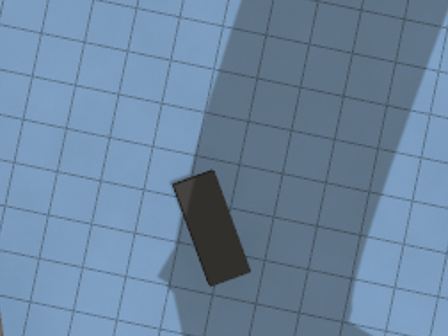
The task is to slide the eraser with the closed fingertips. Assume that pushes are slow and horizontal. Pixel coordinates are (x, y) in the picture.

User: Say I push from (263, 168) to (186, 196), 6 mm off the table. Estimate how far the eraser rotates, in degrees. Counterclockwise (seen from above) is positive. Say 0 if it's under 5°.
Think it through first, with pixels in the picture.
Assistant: In the picture, it goes mostly left.
The center of mass is at (211, 227).
The push's line passes above the center of mass.
Pushing left, above the center of mass, turns it counterclockwise.
Answer: 39
